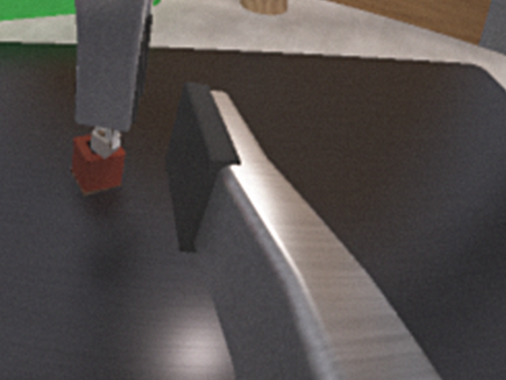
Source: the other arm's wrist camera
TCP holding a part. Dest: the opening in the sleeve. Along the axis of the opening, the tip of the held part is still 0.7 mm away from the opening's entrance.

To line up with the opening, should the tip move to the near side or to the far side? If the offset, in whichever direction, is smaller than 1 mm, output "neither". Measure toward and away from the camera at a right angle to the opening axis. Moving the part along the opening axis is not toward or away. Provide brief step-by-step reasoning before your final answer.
Tip at (104,149), opening at (99,146)
Gap along the axis ≈ 0.7 mm
Pushed straight in, it lands at (104,150)
Its miss has a component of 4.2 px to the near side
Scale that way ≈ 1.42 px/mm
Offset = 4.2 / 1.42 = 3.0 mm
=> far side
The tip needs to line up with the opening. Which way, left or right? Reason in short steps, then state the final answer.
Tip at (104,149), opening at (99,146)
Gap along the axis ≈ 0.7 mm
Pushed straight in, it lands at (104,150)
Its miss has a component of 5.9 px right
Scale that way ≈ 2.39 px/mm
Offset = 5.9 / 2.39 = 2.5 mm
=> left
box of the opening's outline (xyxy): [85, 138, 113, 154]
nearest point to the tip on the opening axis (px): (99,144)
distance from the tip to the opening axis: 3.9 mm
